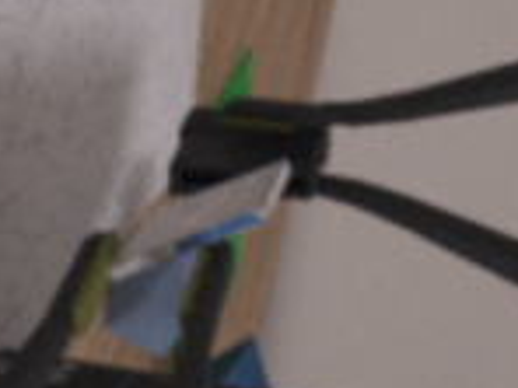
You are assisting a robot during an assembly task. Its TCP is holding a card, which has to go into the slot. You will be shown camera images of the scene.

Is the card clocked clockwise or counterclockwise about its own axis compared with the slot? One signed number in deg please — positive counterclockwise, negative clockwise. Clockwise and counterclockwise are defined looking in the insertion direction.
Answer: +23

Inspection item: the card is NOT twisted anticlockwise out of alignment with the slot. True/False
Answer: False

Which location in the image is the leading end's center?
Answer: (225, 188)

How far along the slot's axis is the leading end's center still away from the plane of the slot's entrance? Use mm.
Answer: 13 mm

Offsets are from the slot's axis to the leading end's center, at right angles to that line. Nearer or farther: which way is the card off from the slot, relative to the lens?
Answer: Nearer

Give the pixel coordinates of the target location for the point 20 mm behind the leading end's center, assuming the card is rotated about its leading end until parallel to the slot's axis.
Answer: (201, 253)

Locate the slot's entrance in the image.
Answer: (240, 183)

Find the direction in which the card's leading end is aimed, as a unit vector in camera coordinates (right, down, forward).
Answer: [0.05, -0.02, 1.00]

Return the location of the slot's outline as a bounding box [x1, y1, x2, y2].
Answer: [177, 174, 303, 191]

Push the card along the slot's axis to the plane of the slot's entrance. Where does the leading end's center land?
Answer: (238, 153)

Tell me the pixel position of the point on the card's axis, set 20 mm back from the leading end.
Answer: (203, 220)

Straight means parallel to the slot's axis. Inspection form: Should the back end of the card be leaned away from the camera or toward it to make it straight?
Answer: The back end should be leaned 15° away from the camera.

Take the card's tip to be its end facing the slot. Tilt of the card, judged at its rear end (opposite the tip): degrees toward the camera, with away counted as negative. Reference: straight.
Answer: 15°

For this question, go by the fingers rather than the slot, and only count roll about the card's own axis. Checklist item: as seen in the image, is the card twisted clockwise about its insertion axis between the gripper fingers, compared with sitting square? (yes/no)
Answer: No

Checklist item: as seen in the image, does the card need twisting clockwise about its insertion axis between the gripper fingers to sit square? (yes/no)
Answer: Yes

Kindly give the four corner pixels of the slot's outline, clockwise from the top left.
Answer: (177, 174), (303, 179), (303, 191), (177, 186)

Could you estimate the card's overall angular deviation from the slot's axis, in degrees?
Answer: 16
